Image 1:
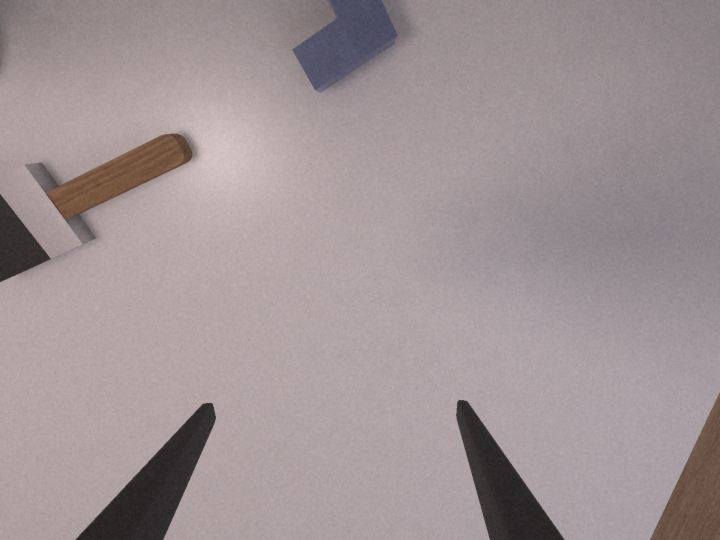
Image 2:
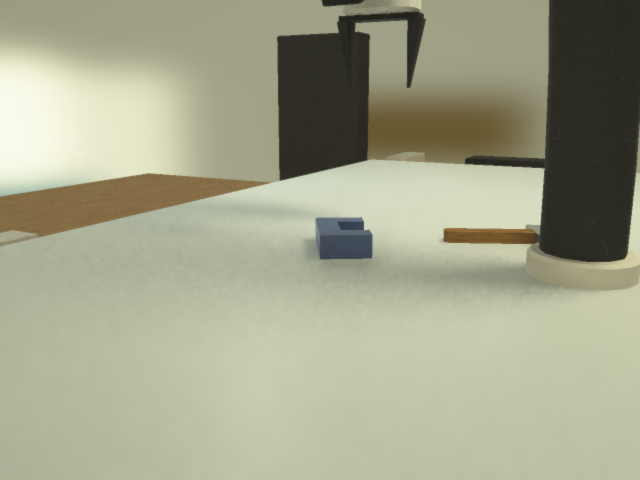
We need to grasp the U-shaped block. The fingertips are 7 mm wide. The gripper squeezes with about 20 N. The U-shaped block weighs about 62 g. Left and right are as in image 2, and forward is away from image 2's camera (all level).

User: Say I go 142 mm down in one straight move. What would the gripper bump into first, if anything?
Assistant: Nothing
